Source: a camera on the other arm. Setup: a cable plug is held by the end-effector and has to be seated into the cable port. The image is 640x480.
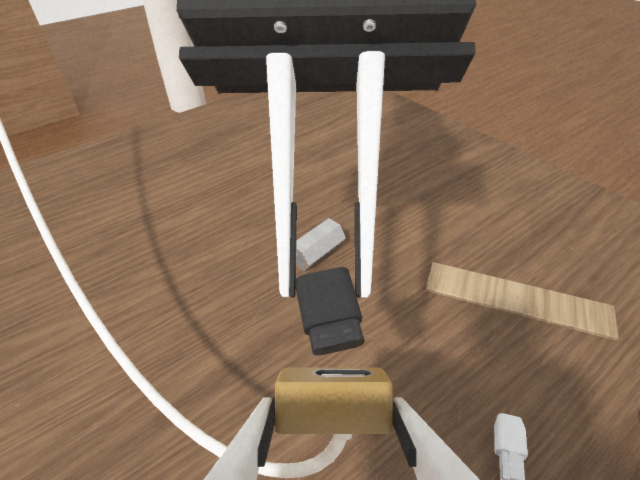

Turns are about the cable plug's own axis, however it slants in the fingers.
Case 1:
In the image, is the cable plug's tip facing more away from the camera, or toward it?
Toward
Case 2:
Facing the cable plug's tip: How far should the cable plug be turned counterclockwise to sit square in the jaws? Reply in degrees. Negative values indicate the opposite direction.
-2
